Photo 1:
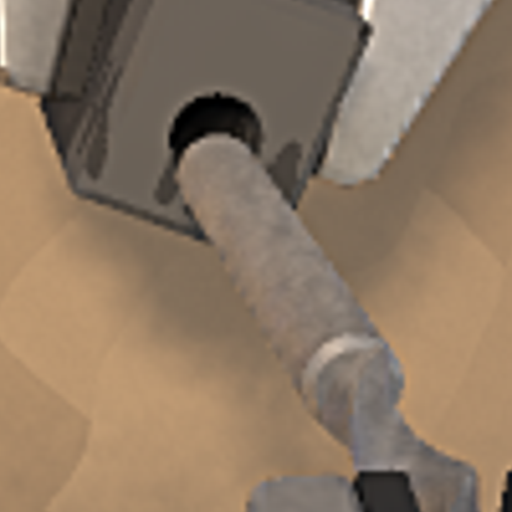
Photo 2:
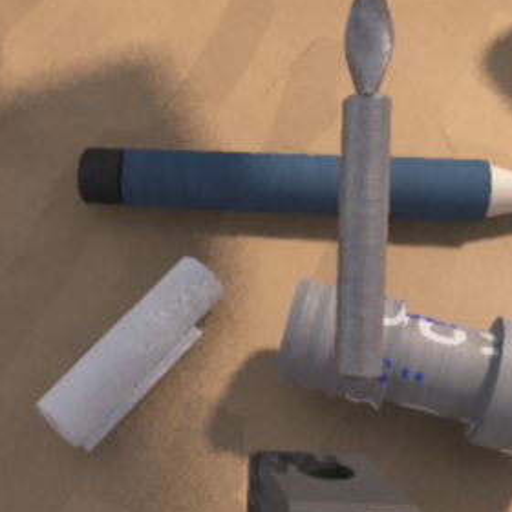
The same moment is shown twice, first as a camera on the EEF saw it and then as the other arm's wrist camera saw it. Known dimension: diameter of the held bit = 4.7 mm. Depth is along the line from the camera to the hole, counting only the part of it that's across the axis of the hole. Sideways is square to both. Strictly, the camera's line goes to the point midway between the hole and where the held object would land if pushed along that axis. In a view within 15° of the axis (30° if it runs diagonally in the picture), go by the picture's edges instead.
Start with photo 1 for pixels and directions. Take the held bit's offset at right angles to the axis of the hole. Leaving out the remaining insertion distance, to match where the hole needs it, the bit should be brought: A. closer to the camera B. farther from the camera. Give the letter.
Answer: B

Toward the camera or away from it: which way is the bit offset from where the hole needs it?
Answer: Toward

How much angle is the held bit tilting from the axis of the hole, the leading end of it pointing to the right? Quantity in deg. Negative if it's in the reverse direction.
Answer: -1

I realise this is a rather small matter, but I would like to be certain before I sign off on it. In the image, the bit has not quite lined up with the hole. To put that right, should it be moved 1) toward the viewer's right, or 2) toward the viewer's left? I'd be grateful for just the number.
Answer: 1

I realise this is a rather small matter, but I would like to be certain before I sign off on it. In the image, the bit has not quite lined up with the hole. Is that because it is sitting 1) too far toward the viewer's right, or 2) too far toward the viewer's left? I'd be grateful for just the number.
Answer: 2
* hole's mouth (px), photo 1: [216, 138]
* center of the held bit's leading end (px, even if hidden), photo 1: [215, 171]
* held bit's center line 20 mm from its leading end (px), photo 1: [306, 311]
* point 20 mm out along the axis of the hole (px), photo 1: [290, 264]
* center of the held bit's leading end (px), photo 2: [357, 375]
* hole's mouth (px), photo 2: [325, 470]
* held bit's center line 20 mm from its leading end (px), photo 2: [364, 181]
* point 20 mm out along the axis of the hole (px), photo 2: [333, 281]
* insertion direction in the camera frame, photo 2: [-0.02, 1.00, 0.07]
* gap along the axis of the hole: 1.0 cm
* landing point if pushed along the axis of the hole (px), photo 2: [353, 473]
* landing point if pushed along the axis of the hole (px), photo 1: [182, 112]

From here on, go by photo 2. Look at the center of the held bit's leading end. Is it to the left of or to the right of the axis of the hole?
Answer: right

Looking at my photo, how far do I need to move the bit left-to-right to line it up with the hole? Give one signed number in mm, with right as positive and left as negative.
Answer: -3 mm
